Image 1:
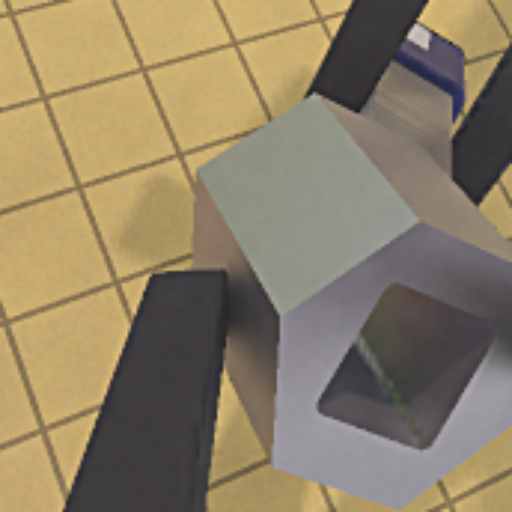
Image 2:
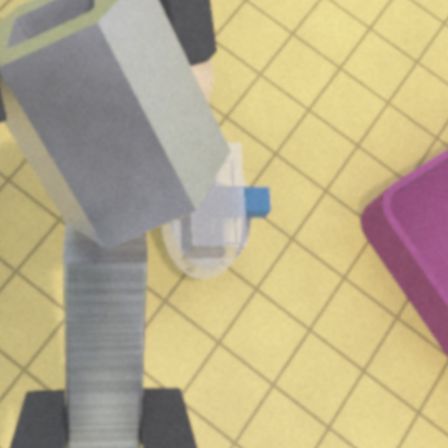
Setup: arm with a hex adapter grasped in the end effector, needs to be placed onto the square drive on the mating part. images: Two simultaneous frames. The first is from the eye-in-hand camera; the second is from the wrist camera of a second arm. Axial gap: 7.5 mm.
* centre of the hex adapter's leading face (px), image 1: (306, 216)
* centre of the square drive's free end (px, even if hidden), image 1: (375, 210)
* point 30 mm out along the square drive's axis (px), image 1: (357, 280)
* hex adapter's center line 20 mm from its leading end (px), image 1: (368, 307)
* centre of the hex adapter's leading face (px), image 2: (148, 188)
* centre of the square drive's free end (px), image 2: (105, 238)
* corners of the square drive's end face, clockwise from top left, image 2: (66, 216), (145, 216), (148, 262), (62, 262)
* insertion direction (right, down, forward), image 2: [-0.06, 0.89, 0.45]
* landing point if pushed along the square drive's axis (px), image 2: (146, 229)
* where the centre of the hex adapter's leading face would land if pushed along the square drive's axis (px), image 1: (313, 202)
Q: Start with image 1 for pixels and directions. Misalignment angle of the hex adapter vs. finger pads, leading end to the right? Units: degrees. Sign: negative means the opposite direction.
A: -19
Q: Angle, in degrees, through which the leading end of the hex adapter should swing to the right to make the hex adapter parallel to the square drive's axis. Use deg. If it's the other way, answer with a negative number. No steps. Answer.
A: +22
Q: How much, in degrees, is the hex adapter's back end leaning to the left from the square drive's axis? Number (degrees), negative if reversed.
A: -22
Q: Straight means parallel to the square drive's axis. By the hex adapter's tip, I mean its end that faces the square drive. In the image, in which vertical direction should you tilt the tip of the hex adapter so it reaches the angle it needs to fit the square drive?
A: Down
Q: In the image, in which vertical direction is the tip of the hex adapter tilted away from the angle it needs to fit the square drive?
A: Up
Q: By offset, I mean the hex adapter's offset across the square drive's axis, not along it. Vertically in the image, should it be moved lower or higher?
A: Lower
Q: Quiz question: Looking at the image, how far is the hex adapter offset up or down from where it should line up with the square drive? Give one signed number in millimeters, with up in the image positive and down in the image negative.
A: +1.1 mm
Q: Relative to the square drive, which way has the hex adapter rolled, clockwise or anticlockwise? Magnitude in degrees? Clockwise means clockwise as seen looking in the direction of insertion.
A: 0°
